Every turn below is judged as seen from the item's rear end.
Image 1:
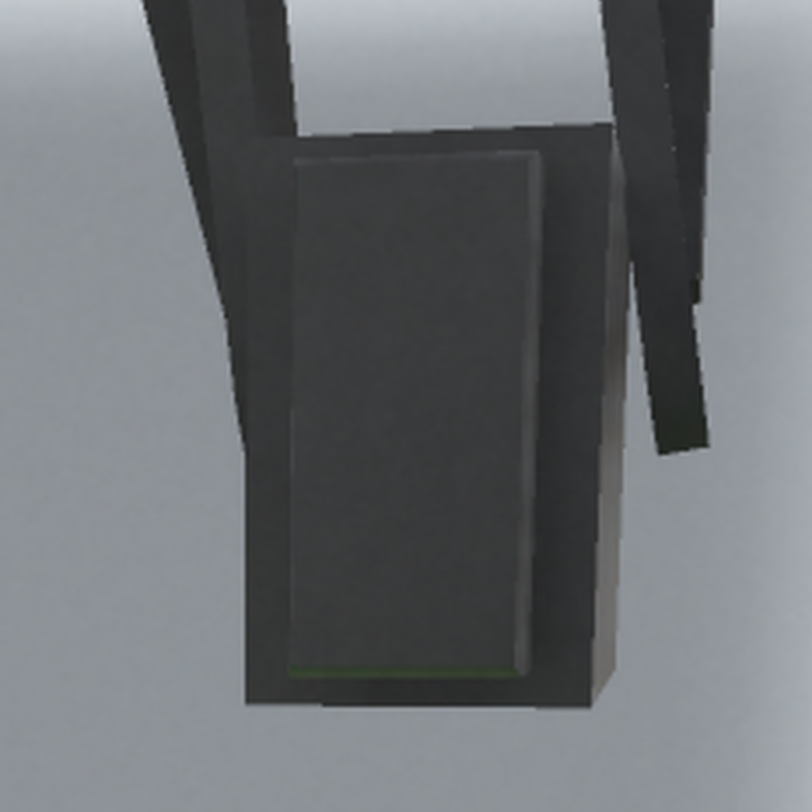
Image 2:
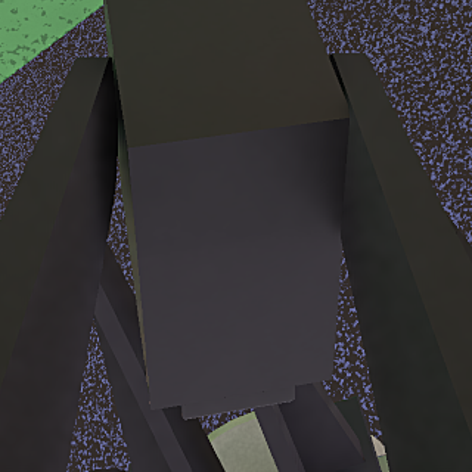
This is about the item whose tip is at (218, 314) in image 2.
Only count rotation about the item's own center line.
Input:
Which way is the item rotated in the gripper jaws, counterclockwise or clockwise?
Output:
Counterclockwise
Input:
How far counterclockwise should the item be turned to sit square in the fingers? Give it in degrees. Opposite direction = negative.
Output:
-10
